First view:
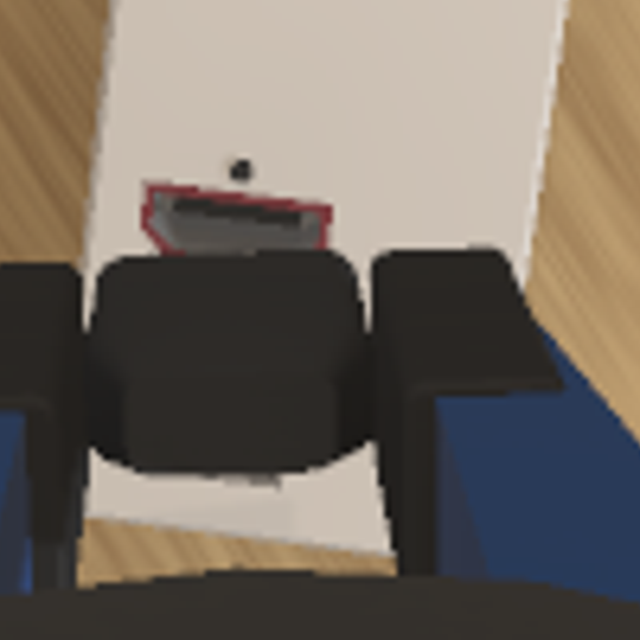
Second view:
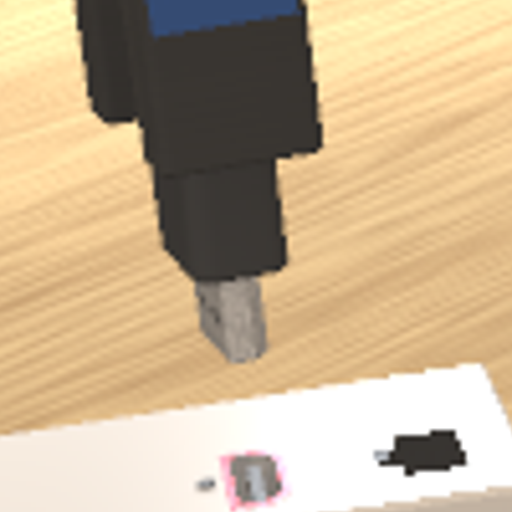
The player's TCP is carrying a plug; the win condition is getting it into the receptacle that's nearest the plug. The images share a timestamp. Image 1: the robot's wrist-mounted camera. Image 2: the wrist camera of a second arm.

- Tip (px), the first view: [226, 278]
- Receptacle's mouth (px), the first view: [234, 230]
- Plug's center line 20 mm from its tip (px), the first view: [229, 361]
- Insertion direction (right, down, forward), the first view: [0.04, -0.19, 0.98]
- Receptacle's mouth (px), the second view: [256, 478]
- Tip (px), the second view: [236, 345]
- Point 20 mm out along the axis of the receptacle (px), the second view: [230, 295]
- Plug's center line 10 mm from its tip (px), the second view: [223, 249]
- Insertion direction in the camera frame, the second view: [0.11, 0.90, 0.42]
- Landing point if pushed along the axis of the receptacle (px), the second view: [255, 478]
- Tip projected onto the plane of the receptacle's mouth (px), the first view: [235, 229]

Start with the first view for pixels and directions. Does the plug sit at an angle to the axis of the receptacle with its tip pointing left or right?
Left

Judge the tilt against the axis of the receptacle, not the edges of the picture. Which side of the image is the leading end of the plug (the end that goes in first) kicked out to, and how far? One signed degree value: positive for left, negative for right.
3.5°

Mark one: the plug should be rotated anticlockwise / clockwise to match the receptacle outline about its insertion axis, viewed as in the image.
clockwise

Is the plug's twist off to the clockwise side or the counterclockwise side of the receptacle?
counterclockwise
